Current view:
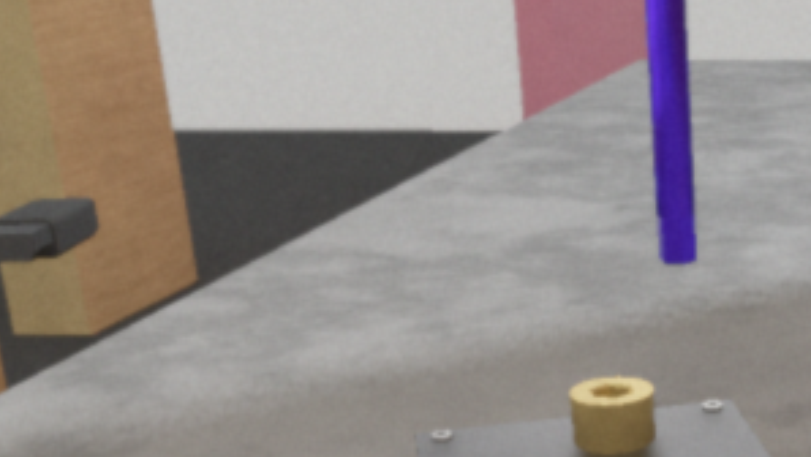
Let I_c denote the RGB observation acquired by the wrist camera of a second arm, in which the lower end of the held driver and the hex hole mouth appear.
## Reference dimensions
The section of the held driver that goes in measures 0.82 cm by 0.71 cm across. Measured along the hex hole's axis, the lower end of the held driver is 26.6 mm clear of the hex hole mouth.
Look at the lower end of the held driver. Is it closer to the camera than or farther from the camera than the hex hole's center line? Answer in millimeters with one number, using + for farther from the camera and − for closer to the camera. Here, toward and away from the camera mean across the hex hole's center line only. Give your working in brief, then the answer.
Bottom at (678, 261), hex hole at (611, 390)
Gap along the axis ≈ 26.6 mm
Pushed straight in, it lands at (683, 383)
Its miss has a component of 3.5 px farther from the camera
Scale that way ≈ 1.53 px/mm
Offset = 3.5 / 1.53 = 2.3 mm
Answer: 2.3
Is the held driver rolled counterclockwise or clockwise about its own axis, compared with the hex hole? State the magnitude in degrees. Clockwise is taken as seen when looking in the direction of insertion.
Unclear from this view: somewhere between 15 deg clockwise and 17 deg counterclockwise. A closer look or another angle would help.
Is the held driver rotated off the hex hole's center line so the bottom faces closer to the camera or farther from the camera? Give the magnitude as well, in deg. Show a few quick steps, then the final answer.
If it were straight, the held driver would be seen about 76° from end-on
It's seen about 76° from end-on
Its rear end leans 76 - 76 = 0°
Answer: 0 deg
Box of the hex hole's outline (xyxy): [591, 384, 631, 397]
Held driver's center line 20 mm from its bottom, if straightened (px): (673, 165)
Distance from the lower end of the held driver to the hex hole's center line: 15.5 mm
